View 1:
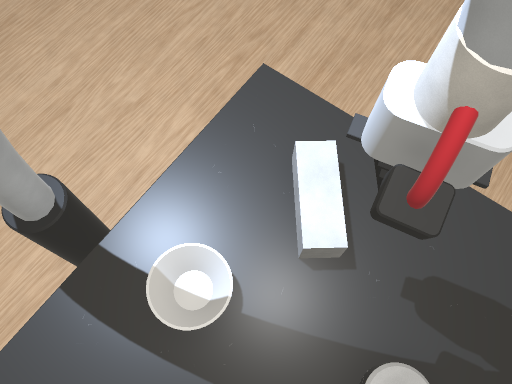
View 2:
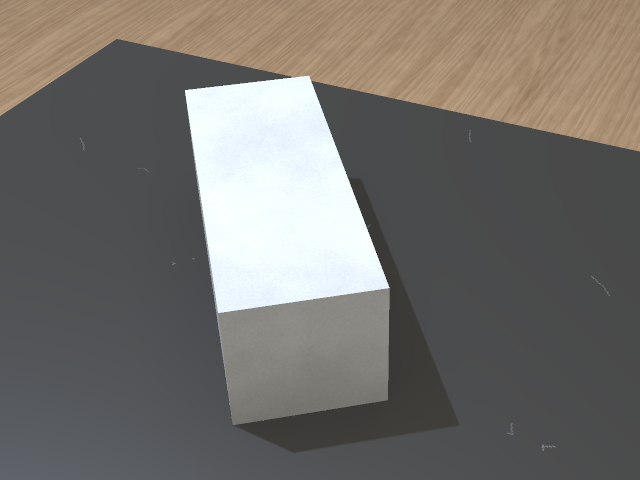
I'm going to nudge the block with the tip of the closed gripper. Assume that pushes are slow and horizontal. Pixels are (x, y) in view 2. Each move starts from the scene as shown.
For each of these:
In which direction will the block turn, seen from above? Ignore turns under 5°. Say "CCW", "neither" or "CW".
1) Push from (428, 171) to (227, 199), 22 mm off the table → CCW
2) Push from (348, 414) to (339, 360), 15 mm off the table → neither
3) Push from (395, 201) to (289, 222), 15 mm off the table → CCW
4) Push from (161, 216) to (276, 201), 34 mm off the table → CW
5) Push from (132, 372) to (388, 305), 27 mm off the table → CCW
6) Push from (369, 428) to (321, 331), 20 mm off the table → neither
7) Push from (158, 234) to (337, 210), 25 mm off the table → CW
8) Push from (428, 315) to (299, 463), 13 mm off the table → CW
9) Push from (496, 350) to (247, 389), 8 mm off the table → CW
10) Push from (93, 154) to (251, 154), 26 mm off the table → CW
